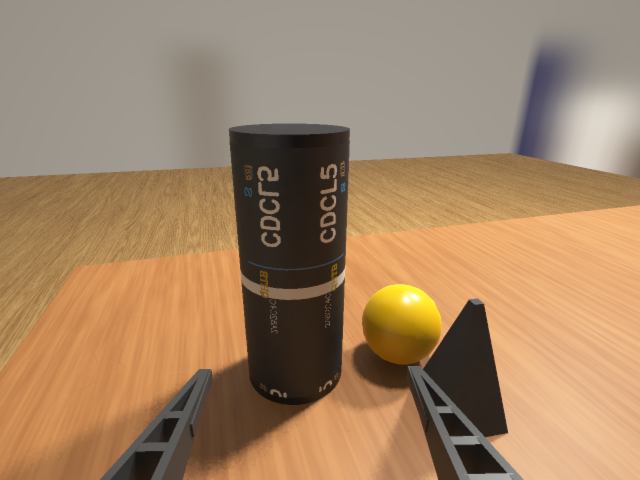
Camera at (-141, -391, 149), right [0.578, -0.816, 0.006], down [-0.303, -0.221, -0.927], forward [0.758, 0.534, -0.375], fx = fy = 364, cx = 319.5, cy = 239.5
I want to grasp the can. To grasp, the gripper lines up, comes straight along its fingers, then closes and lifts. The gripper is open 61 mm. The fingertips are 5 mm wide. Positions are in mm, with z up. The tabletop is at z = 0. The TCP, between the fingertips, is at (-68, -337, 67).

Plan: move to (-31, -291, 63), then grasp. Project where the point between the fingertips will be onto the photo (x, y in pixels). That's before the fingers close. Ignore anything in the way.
(279, 292)

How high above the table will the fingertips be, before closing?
63 mm

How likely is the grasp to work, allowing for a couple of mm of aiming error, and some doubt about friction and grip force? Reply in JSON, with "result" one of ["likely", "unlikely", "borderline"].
{"result": "unlikely"}
